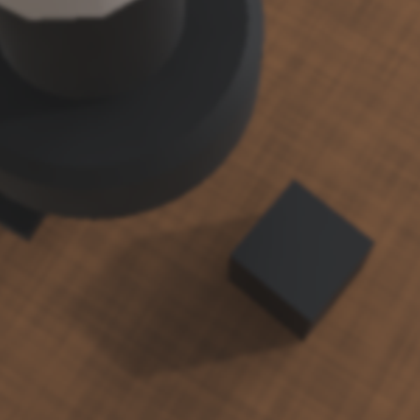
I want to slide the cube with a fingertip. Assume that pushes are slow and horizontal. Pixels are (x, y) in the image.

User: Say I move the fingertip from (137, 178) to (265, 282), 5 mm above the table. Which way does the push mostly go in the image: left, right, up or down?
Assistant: right

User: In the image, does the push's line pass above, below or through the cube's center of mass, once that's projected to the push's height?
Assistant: Below it

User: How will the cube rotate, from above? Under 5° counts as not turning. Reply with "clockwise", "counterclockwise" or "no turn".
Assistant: counterclockwise
